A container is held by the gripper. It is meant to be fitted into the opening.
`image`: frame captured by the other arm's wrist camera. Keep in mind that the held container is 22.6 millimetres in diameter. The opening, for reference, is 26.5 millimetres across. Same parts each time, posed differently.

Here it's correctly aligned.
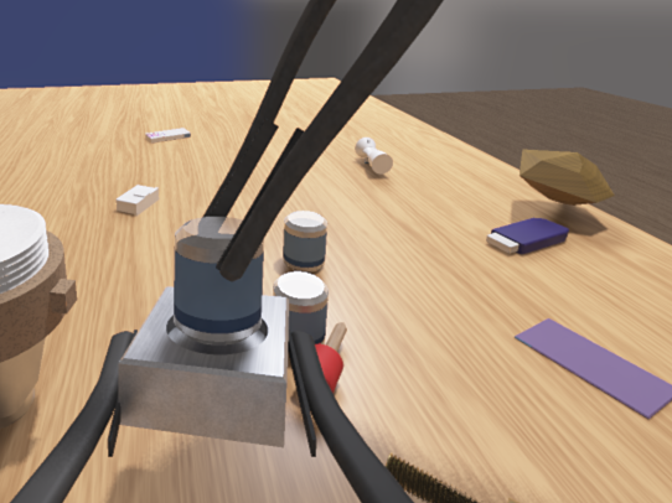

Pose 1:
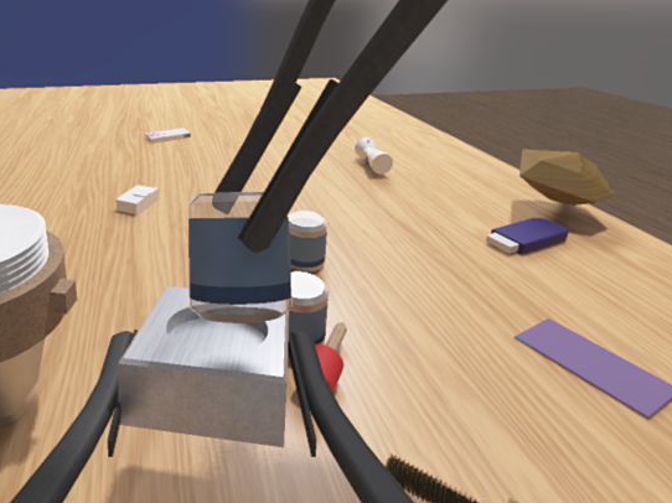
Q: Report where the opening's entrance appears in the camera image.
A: (217, 326)
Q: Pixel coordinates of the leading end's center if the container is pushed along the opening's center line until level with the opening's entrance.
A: (239, 365)

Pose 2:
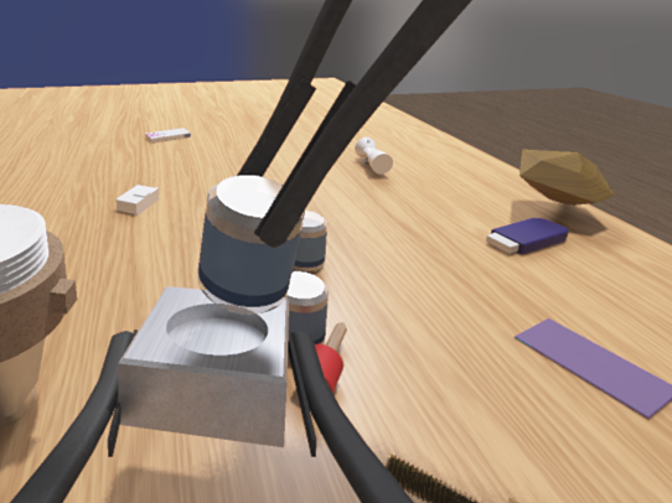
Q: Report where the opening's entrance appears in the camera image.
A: (217, 326)
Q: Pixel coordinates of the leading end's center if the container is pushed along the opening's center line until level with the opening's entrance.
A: (240, 334)

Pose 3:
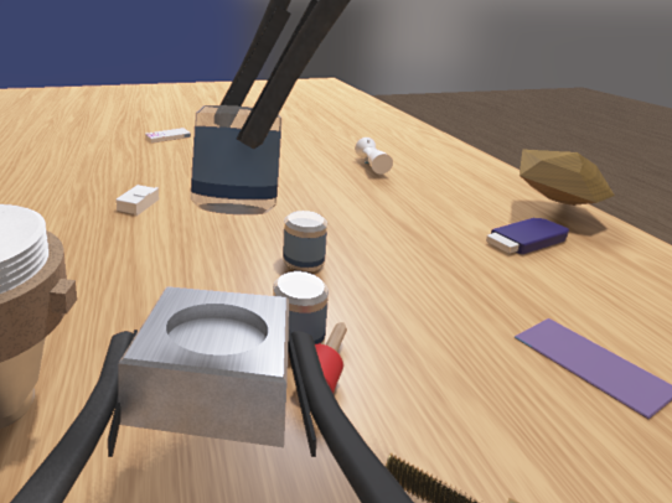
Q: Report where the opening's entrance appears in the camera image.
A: (217, 326)
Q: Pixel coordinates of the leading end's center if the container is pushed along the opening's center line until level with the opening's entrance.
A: (229, 316)

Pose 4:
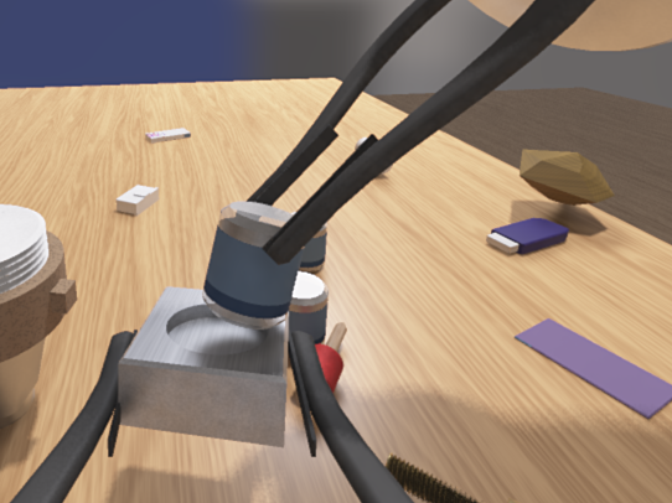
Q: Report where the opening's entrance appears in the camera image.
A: (217, 326)
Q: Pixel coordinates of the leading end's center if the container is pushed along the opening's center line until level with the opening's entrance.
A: (242, 324)

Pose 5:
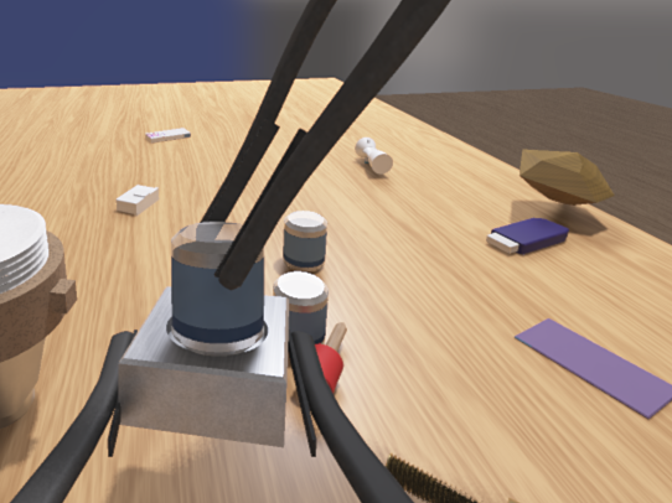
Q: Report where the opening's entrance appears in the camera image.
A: (217, 326)
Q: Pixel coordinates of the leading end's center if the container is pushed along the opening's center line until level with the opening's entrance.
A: (217, 338)
